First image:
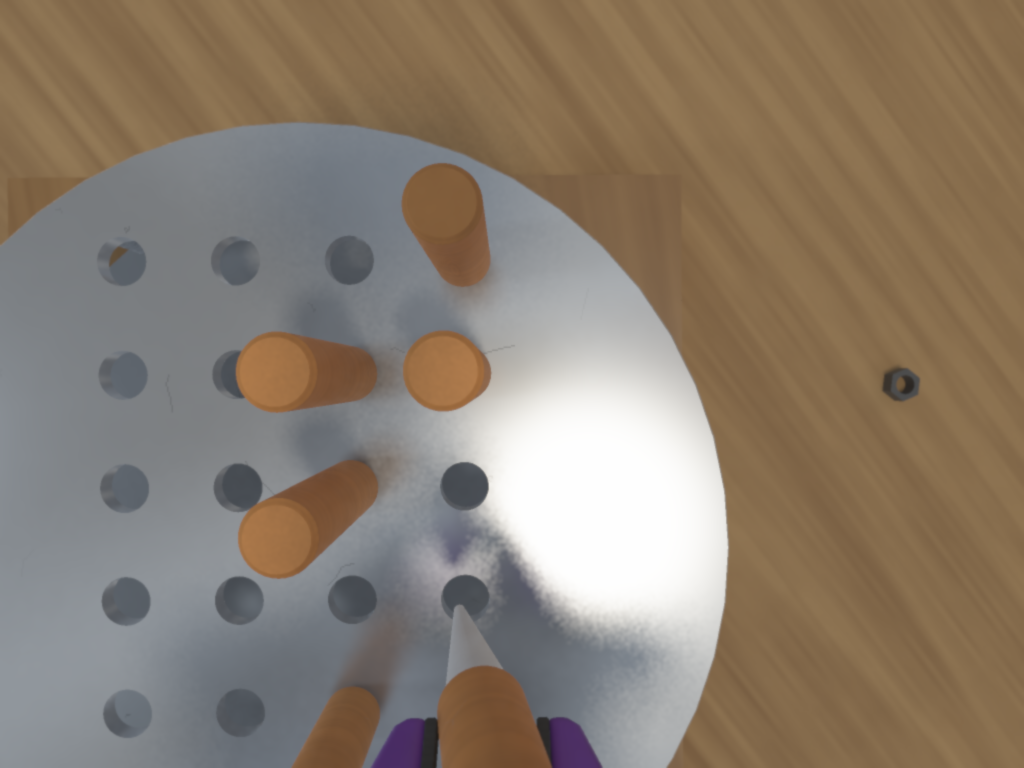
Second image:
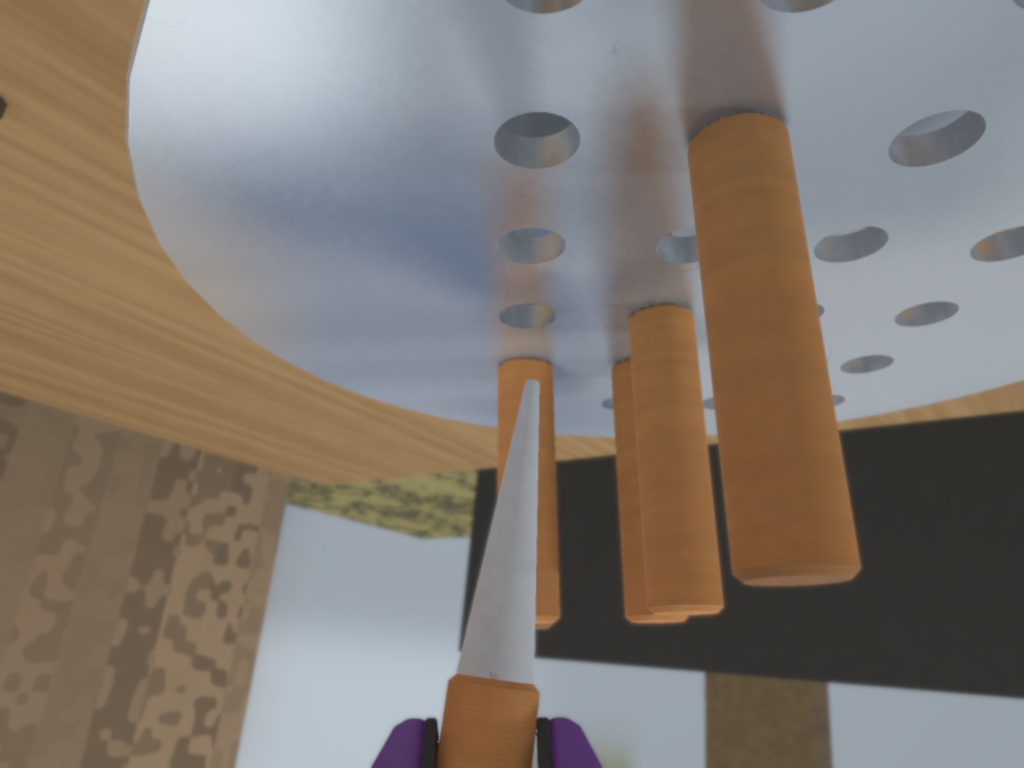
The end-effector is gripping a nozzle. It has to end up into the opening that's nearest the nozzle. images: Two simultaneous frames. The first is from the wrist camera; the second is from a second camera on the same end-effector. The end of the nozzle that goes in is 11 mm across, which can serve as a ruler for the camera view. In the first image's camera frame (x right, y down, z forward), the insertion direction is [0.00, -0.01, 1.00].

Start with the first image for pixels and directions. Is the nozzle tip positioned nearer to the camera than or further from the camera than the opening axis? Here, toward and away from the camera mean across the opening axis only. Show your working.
The first image: tip at [459, 610], opening at [465, 598]
The second image: tip at [532, 382], opening at [531, 246]
Let g be the gap along the axis, d the offset away from the first image's camera, and s the offset to the right in the first image
s ≈ -0.8 mm
In the first image it looks 2.4 mm out along the axis: 0.29 g + 0.96 d + 0.01 s = 2.4
In the second image it looks 21.4 mm out along the axis: 0.86 g - 0.5 d - 0.12 s = 21.4
Solving: g = 22.3 mm, d = -4.2 mm
Answer: Nearer
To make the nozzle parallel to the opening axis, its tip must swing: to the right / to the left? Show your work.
Tip at [459, 610]
50 mm back along its center line: [485, 724]
If it were straight, that would be at [436, 723]
The difference has a component of 48.4 px to the right
At about 7.28 px/mm, that's 48.4 / 7.28 = 6.6 mm
Its back end leans asin(6.6 / 50) = 8° that way, so its tip points to the left
Answer: Right
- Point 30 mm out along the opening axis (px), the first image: [456, 644]
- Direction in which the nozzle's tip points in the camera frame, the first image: [-0.14, -0.02, 0.99]
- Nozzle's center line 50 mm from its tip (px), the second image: [489, 719]
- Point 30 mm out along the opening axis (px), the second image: [534, 419]
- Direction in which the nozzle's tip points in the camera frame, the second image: [0.13, -0.93, 0.35]
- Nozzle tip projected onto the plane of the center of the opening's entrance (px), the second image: [530, 260]
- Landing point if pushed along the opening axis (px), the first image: [465, 580]
